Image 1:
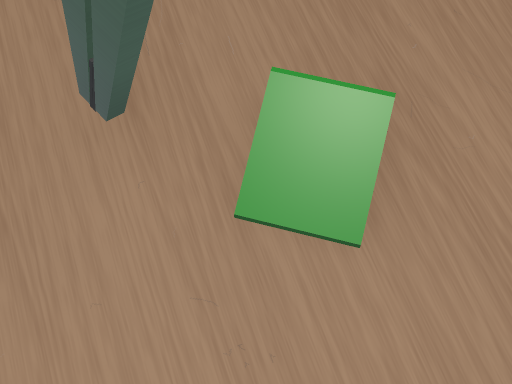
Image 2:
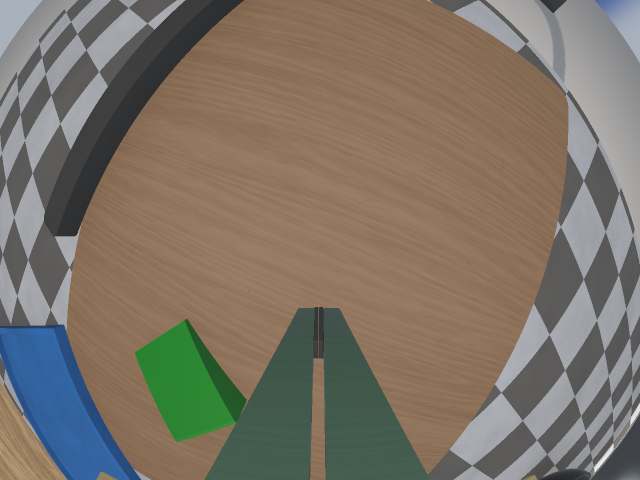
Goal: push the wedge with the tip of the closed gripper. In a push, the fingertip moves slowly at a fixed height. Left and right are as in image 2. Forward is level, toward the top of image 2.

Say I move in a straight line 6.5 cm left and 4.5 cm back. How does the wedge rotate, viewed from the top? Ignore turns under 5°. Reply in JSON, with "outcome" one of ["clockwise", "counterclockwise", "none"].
{"outcome": "none"}

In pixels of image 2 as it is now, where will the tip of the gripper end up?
(193, 389)

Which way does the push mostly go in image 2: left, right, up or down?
left

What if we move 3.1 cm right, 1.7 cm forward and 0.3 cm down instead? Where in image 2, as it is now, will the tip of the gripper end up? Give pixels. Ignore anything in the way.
(388, 273)
